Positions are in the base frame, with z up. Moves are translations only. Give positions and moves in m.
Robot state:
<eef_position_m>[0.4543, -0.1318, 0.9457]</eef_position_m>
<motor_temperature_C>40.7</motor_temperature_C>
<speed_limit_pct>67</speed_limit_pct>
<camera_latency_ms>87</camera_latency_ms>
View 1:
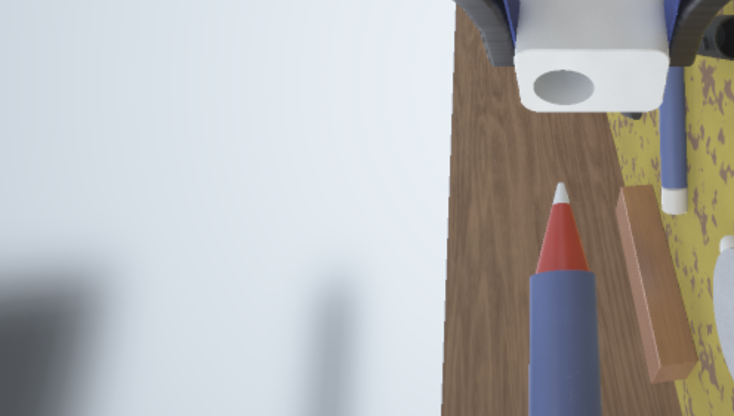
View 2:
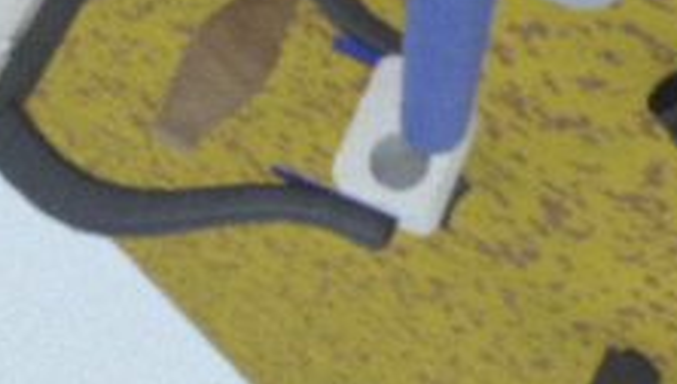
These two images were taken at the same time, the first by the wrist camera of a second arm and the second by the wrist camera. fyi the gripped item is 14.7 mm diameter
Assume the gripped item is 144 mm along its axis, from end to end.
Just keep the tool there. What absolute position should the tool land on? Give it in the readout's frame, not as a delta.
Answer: [0.4543, -0.1318, 0.9457]
